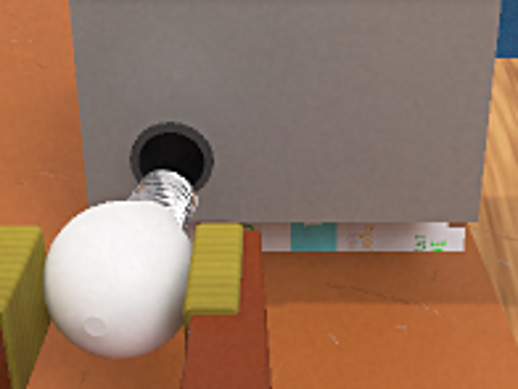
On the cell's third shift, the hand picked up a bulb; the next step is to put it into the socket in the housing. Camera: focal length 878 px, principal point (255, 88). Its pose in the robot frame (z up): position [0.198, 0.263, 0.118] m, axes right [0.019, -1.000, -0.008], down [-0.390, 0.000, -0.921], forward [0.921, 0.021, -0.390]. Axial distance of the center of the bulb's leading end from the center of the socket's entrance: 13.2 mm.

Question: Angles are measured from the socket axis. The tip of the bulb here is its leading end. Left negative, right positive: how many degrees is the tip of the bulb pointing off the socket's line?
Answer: 9.1°
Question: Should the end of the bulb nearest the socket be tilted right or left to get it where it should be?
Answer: left
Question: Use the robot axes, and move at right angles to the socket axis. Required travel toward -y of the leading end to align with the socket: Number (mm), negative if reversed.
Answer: -1
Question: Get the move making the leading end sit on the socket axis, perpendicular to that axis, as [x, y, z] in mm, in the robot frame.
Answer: [0.0, 0.5, 0.4]
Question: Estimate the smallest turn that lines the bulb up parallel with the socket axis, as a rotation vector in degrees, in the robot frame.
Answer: [0, 0, 9]
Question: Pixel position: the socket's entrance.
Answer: (171, 162)
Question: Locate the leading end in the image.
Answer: (167, 197)
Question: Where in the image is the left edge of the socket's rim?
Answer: (138, 155)
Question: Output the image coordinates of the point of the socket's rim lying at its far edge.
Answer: (165, 190)
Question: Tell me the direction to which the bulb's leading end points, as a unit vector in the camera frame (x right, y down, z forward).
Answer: [0.18, -0.38, 0.91]
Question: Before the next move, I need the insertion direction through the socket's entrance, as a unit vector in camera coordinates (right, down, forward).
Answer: [0.02, -0.39, 0.92]
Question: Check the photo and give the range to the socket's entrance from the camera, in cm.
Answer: 17.8 cm
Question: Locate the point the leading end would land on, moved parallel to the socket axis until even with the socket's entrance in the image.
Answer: (174, 164)
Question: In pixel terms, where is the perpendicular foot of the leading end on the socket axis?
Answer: (164, 195)
